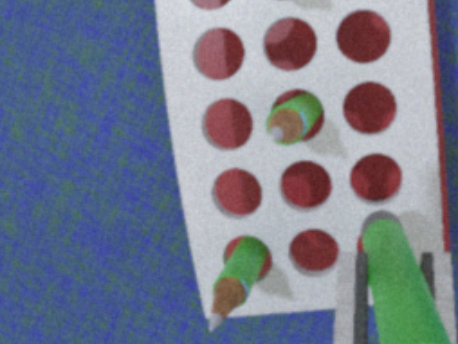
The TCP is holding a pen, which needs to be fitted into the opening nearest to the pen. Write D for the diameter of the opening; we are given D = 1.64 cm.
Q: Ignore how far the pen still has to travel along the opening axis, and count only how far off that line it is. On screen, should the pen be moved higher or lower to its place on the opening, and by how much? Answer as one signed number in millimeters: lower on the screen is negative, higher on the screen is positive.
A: +6.4 mm

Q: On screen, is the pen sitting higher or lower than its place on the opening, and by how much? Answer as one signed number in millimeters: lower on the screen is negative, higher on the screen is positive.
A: -6.4 mm

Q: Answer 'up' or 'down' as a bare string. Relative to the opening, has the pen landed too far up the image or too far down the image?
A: down

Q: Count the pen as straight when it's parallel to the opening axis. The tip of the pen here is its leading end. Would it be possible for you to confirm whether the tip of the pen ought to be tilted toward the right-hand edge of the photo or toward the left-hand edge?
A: It ought to be tilted toward the right-hand edge.

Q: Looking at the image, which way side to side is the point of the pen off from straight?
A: Left
